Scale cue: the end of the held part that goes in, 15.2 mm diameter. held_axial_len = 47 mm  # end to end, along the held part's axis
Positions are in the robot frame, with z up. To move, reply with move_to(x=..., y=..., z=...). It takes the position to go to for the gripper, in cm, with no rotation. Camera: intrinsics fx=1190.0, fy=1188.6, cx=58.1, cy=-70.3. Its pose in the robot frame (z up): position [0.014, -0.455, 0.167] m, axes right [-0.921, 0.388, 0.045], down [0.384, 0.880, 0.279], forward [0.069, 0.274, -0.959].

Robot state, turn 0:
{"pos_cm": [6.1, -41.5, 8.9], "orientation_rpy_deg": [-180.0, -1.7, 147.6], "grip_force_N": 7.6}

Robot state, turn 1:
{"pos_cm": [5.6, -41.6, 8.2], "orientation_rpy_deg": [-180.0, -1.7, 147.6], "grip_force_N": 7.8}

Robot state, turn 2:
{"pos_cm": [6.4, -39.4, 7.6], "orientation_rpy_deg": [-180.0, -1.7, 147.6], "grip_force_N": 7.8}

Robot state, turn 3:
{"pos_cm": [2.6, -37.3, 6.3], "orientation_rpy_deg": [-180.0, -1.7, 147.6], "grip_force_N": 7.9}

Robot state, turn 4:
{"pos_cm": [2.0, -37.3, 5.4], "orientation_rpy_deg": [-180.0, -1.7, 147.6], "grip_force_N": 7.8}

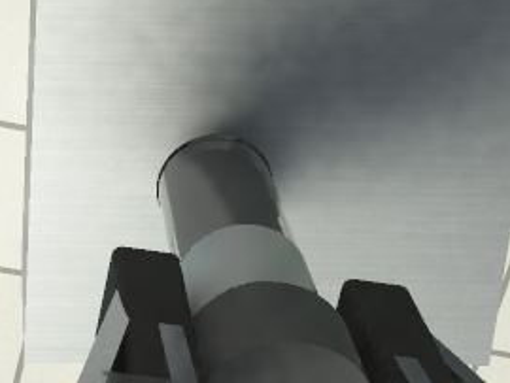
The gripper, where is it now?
[2.0, -37.3, 5.4]
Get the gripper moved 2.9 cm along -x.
move_to(x=-0.9, y=-37.3, z=5.4)
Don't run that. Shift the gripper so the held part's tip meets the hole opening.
move_to(x=2.0, y=-37.3, z=5.4)
